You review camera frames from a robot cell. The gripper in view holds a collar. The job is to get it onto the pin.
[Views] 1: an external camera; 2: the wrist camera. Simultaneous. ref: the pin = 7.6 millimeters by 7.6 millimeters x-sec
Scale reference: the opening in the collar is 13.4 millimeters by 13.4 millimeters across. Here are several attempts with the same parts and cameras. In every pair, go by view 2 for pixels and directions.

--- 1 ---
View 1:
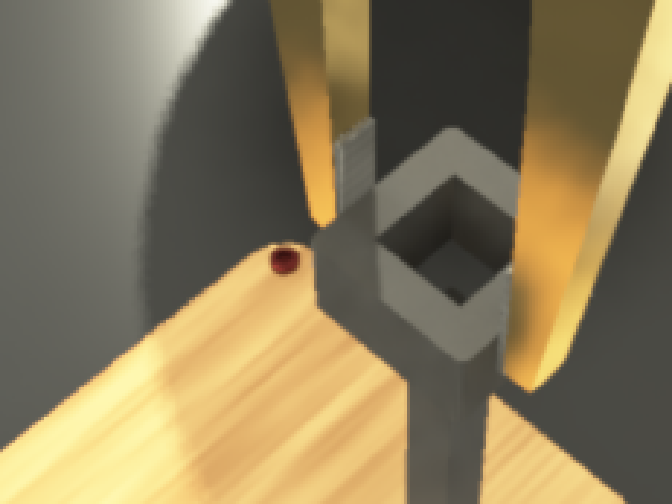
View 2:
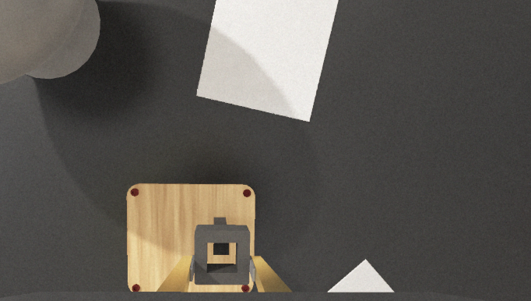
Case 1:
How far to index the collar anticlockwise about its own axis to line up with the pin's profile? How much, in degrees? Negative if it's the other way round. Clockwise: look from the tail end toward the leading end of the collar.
0.0
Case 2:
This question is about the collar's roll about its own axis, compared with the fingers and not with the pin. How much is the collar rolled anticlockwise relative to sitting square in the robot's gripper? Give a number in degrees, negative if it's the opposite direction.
0.0
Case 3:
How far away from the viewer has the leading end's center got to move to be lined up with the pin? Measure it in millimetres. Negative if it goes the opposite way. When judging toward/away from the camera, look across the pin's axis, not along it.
0
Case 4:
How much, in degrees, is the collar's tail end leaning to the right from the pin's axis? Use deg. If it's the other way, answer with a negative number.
0.0
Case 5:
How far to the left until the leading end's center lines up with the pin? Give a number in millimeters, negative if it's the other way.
0
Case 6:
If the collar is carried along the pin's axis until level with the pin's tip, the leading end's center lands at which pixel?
(221, 247)
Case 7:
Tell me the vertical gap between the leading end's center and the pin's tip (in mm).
4 mm

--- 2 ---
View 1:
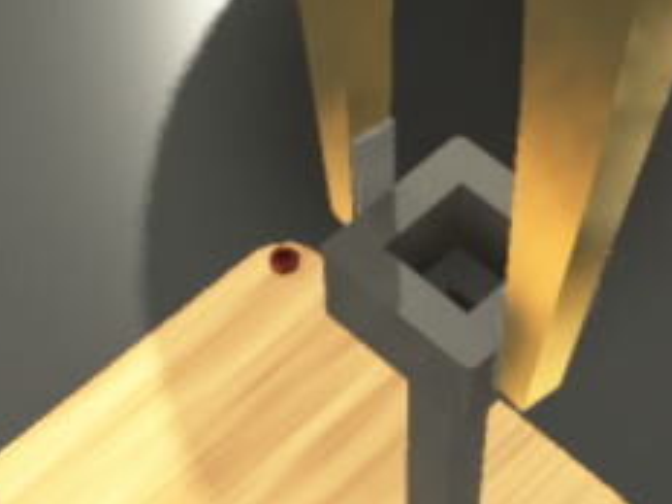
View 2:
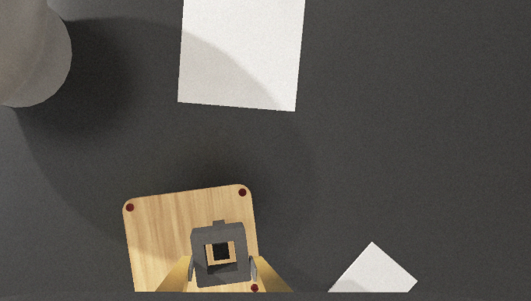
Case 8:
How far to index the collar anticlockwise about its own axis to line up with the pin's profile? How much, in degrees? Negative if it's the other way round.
0.0
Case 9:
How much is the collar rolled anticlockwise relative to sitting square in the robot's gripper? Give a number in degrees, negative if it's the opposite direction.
+8.2
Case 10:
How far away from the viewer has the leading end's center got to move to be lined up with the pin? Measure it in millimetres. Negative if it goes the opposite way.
+1
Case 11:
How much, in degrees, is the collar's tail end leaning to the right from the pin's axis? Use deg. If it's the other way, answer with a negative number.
0.0
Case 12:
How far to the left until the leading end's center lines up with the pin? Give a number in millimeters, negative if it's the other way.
0
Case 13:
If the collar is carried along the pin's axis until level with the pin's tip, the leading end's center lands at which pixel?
(220, 249)
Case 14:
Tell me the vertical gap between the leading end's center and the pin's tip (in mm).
1 mm

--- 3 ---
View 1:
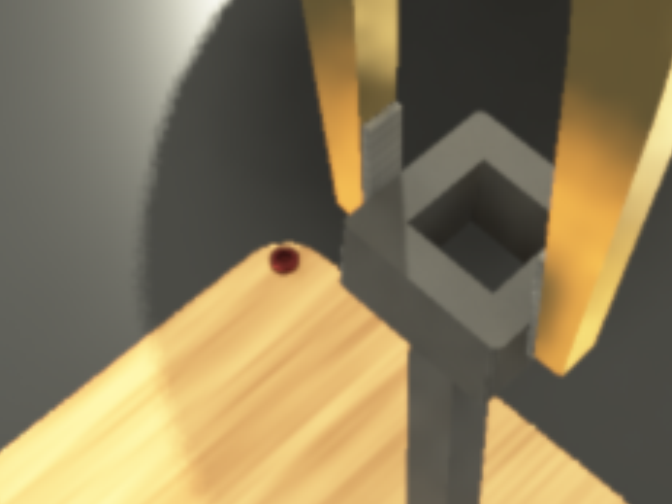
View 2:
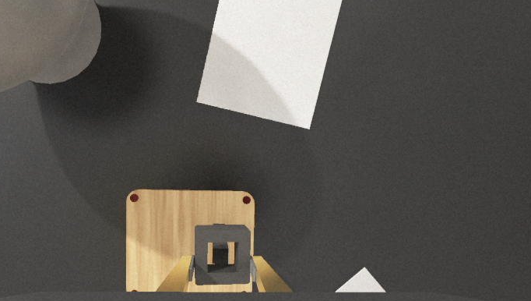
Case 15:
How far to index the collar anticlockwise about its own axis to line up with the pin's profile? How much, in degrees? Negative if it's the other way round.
-0.6
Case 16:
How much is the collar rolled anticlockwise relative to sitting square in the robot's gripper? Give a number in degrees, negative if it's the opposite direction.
+0.1
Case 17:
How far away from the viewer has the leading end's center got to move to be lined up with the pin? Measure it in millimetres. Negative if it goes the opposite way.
+4
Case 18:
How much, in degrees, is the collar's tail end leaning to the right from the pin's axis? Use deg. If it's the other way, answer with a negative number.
+4.7
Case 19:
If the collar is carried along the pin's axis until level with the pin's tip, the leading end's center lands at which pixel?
(220, 248)
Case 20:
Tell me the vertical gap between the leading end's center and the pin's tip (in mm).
4 mm

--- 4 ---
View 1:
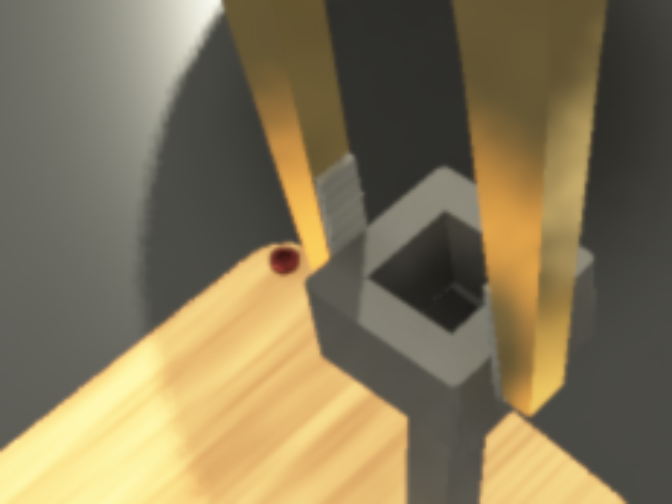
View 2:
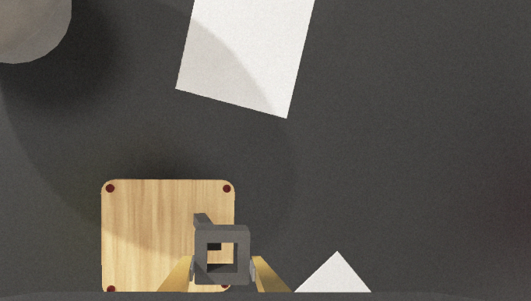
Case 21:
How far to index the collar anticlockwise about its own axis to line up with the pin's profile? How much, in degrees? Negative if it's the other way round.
-0.6
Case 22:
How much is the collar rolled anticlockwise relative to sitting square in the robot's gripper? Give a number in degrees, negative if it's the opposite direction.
0.0
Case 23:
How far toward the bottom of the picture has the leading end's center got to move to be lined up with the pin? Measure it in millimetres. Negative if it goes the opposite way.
-3
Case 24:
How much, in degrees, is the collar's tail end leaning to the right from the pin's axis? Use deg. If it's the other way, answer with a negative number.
-9.0
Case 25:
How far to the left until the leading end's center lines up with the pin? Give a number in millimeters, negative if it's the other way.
+3
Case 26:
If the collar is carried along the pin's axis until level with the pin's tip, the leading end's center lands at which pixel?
(220, 248)
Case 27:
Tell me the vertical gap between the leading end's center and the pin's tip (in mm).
2 mm

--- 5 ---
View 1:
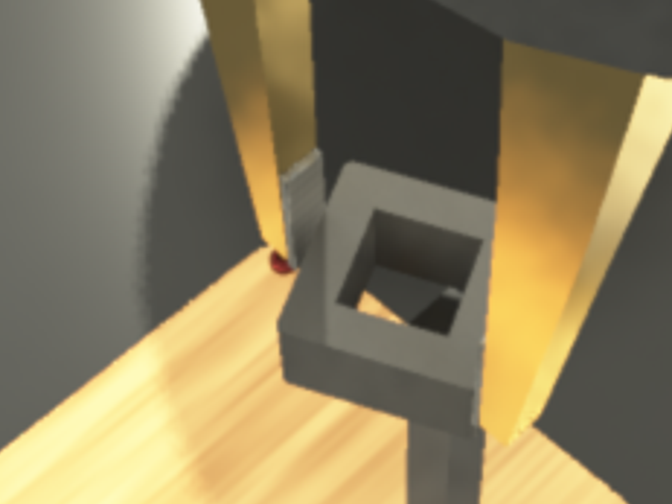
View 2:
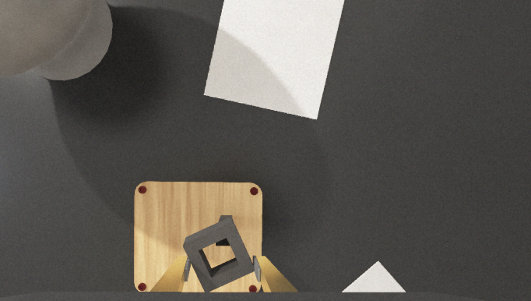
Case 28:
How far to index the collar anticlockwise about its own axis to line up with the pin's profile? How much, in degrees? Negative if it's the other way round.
-25.2
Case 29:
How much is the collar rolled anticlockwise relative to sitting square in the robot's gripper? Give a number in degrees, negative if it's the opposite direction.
+25.2
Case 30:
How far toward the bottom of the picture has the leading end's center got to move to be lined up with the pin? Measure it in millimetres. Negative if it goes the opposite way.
-5
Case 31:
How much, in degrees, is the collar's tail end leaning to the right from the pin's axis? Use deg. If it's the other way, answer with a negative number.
+3.1
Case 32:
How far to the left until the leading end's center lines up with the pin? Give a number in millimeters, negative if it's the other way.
-2
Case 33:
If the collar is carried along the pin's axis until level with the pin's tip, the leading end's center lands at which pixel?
(218, 248)
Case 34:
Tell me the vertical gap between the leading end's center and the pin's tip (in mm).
2 mm

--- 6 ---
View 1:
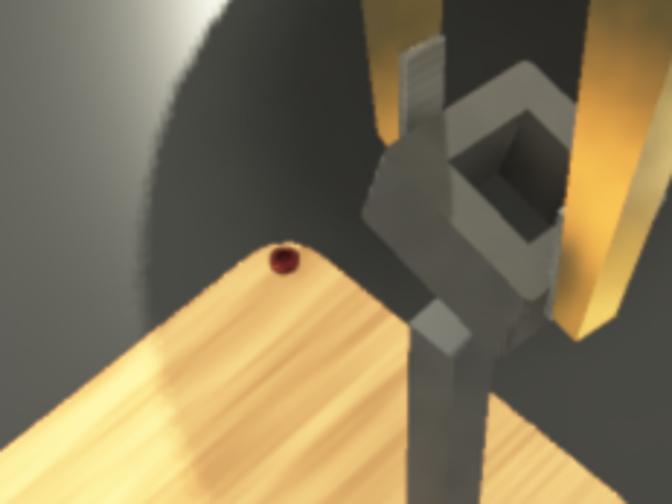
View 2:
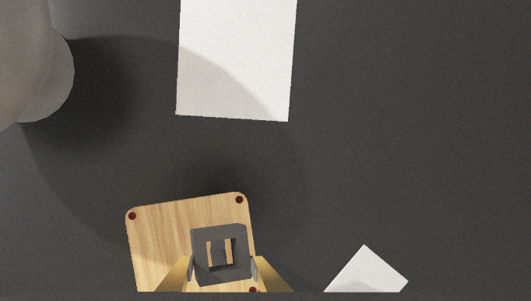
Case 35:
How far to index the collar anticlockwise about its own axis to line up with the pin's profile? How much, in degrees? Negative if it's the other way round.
+2.7
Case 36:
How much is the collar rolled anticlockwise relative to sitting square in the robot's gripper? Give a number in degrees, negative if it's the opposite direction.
+7.1
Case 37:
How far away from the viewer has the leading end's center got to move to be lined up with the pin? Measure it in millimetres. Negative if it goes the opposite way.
+7
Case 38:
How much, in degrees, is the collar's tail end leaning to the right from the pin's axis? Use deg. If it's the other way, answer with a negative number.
+10.0
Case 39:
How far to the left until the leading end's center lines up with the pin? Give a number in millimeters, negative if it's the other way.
0
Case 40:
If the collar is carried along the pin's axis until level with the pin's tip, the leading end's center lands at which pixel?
(217, 245)
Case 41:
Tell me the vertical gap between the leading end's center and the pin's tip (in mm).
11 mm
